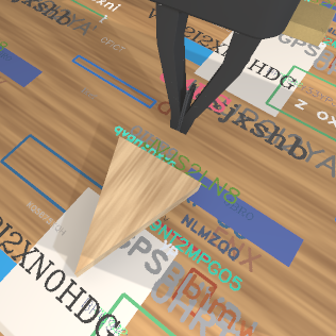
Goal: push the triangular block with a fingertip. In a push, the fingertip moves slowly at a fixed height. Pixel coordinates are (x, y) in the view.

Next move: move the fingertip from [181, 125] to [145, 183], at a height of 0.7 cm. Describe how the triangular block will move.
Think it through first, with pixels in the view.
In the view, it goes mostly down.
The center of mass is at [133, 196].
The push's line passes through the center of mass.
Pushing down, through the center of mass, slides it with almost no turn.
Answer: It slides along with almost no turn.
